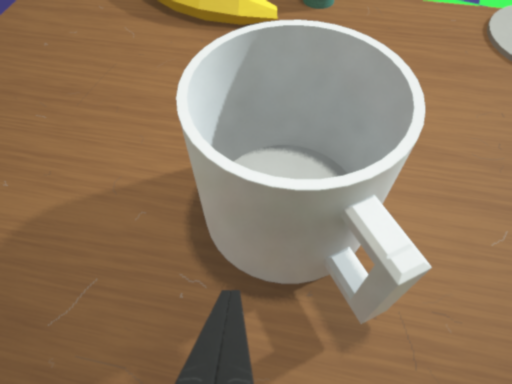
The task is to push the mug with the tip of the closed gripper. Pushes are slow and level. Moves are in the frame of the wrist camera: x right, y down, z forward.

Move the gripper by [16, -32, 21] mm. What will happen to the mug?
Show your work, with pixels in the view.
The push goes from [231, 300] to [276, 199].
In the view, it goes mostly up.
The center of mass is at [295, 177]. Projected to the push's height, it's at [299, 153].
The push's line passes through the center of mass.
Pushing up, through the center of mass, slides it with almost no turn.
Answer: It slides along with almost no turn.
